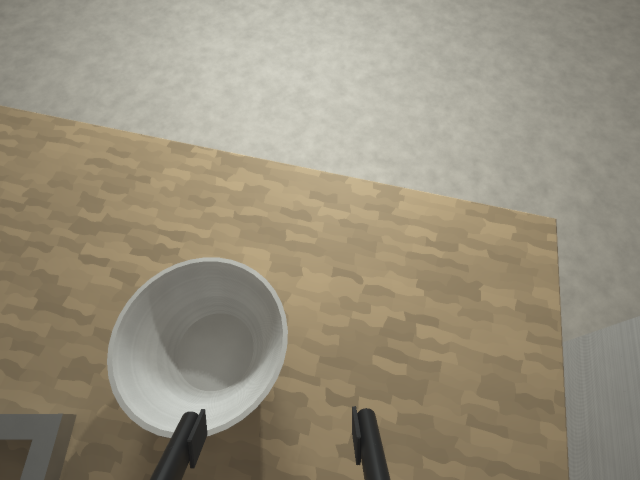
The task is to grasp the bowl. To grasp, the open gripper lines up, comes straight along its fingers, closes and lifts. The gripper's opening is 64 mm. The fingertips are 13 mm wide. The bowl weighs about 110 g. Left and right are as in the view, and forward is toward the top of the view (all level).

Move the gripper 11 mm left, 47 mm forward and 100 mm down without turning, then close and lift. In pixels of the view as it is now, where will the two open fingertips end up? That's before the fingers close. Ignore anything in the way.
(237, 352) and (323, 351)

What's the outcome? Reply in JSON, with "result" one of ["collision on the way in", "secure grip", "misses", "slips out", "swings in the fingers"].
{"result": "swings in the fingers"}
